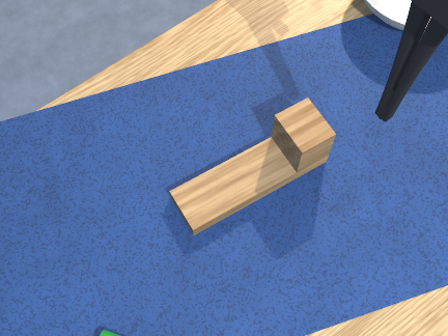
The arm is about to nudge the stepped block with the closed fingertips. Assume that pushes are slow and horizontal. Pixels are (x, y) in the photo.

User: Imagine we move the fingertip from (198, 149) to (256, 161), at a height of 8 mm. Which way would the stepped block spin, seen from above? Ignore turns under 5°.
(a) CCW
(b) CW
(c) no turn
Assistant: a
